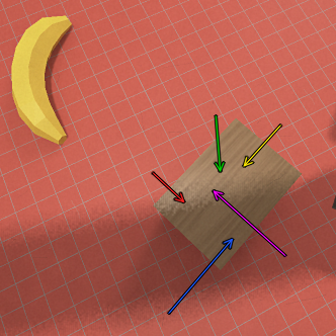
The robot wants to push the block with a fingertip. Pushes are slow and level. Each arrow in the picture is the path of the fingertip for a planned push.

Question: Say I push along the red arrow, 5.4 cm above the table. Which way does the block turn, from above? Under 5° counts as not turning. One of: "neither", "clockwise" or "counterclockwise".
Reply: counterclockwise
